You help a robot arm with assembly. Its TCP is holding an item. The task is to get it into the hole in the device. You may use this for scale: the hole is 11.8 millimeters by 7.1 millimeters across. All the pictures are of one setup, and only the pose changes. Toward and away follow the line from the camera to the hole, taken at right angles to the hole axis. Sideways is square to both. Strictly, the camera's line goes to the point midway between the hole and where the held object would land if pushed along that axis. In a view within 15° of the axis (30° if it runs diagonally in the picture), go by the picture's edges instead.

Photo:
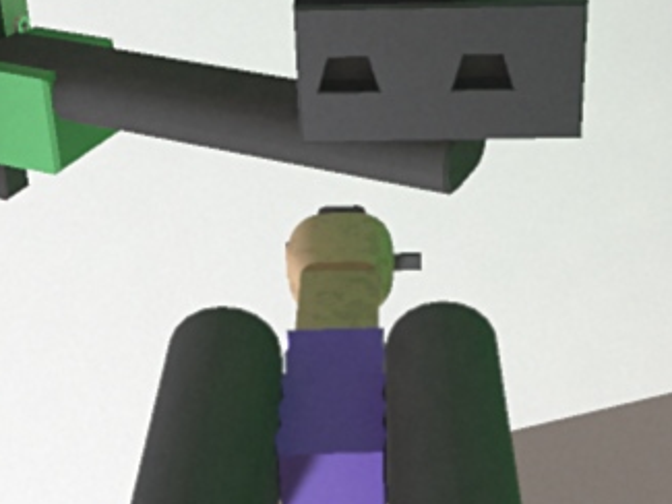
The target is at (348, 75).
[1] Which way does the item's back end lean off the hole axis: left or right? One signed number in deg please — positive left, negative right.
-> 0
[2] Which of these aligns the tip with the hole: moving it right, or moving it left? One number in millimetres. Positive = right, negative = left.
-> 0
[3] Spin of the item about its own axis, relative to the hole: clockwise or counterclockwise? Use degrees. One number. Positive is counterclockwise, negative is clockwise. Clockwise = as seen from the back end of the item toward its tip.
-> 0
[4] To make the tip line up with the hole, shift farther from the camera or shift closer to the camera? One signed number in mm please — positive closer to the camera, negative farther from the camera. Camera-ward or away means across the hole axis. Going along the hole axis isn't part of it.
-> 0
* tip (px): (342, 218)

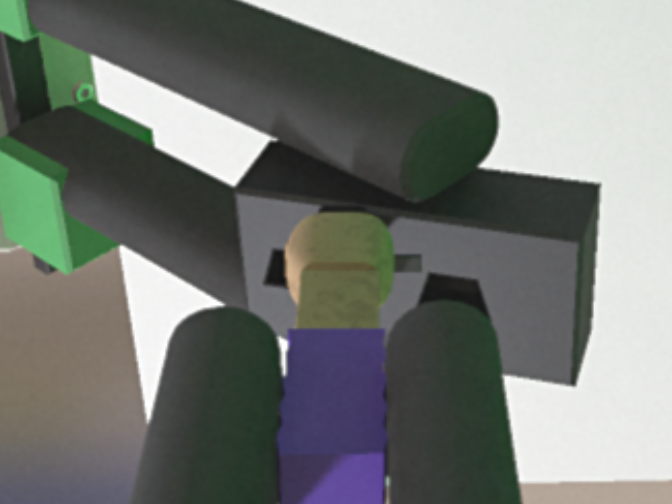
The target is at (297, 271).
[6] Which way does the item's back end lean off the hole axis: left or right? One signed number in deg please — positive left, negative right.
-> -14
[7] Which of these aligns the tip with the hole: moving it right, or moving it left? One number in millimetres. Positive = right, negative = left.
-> -2
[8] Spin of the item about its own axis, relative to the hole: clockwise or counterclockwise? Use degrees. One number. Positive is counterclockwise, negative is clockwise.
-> -2
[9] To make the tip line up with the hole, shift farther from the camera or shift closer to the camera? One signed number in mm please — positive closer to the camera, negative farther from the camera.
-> -15
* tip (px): (342, 218)

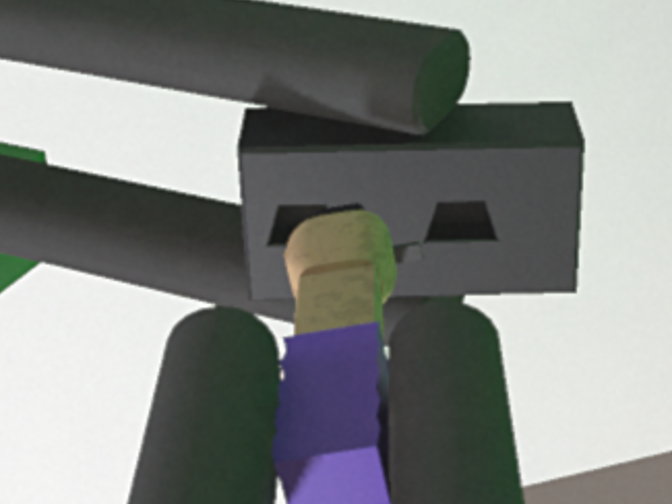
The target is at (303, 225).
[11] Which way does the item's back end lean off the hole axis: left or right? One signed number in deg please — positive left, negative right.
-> 0
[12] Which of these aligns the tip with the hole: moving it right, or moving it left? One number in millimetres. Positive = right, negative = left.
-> -6
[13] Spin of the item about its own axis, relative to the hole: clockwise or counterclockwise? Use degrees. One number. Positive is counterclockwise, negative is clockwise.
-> 9
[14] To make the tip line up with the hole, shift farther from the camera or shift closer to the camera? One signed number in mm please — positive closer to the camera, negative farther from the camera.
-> -8
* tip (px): (343, 218)

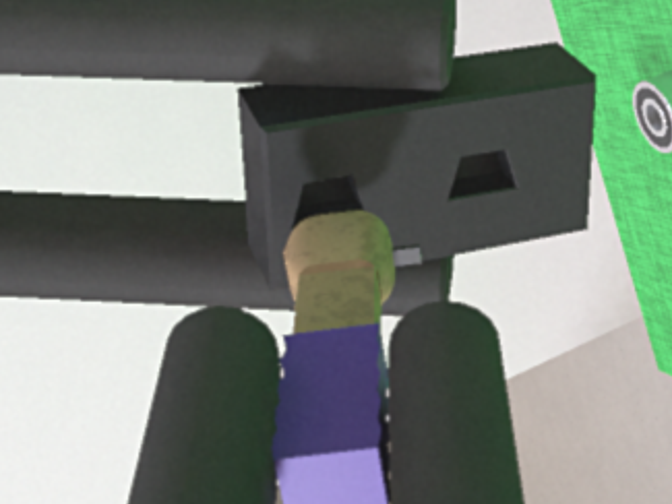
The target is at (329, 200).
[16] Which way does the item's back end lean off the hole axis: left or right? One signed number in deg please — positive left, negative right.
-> 16
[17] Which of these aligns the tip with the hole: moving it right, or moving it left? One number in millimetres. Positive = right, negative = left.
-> 0
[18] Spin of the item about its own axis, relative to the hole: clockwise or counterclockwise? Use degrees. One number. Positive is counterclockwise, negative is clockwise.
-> 7
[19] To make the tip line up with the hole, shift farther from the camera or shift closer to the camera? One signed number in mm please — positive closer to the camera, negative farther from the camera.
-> 2
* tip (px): (342, 218)

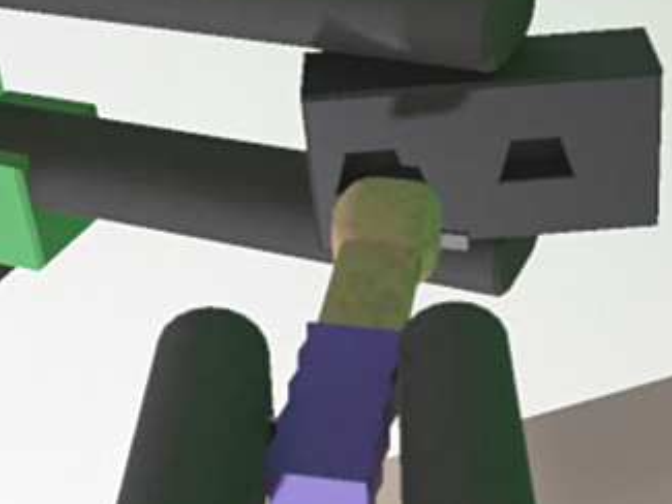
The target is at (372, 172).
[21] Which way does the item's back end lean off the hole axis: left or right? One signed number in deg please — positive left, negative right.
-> 11
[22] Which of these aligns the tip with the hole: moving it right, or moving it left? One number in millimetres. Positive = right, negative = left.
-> -4
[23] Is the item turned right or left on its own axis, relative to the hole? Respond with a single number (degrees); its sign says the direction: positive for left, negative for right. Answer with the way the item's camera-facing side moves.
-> -4
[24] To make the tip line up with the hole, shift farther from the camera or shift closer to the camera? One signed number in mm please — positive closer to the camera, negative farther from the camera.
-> -4
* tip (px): (401, 177)

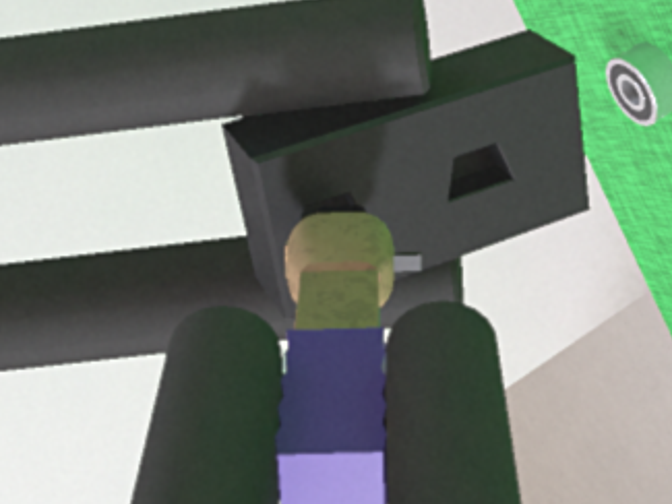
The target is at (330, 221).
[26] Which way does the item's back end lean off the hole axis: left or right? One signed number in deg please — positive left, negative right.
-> 20
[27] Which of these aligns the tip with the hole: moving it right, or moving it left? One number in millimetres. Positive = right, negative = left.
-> -2
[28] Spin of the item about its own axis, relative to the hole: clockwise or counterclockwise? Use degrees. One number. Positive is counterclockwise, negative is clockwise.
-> -8
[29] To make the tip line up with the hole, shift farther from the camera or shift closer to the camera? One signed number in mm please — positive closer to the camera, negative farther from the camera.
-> 0
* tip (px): (342, 218)

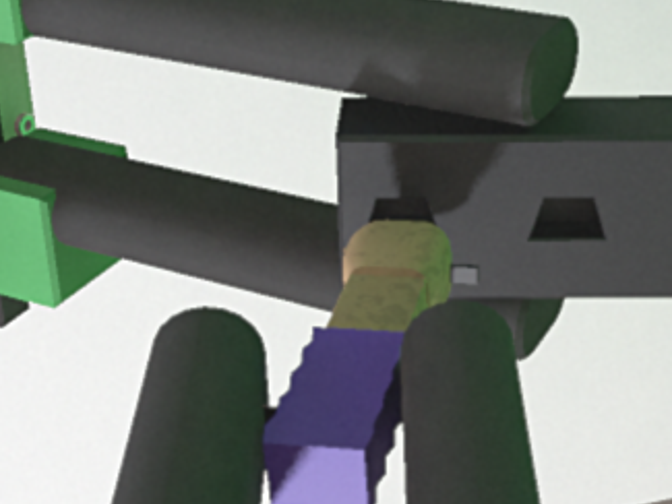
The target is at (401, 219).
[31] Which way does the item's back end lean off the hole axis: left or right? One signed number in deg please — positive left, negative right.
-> 10
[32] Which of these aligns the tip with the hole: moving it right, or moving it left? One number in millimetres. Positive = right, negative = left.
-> -2
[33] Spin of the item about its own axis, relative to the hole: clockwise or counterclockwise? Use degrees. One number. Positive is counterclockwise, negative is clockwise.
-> 2
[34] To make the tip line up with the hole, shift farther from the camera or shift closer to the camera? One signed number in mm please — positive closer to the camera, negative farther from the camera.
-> 0
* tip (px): (414, 228)

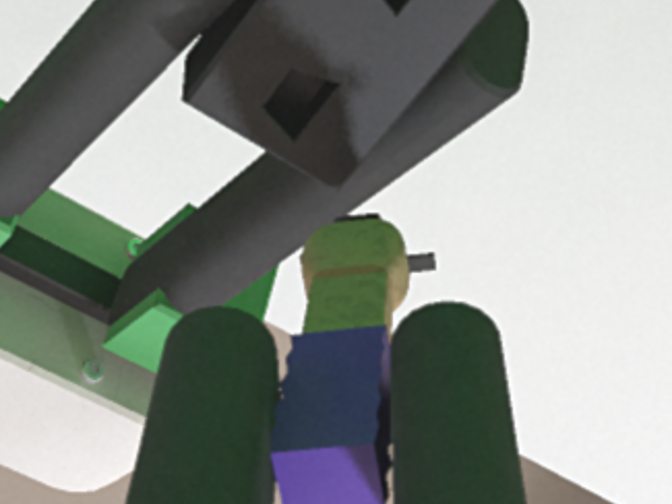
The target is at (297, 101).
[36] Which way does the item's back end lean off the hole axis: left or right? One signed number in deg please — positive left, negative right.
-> 7
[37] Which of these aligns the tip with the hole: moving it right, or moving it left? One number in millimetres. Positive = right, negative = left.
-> -7
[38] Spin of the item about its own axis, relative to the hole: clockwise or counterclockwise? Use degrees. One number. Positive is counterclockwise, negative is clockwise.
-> -45
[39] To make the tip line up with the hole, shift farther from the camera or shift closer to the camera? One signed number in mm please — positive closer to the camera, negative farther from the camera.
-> 19
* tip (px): (361, 227)
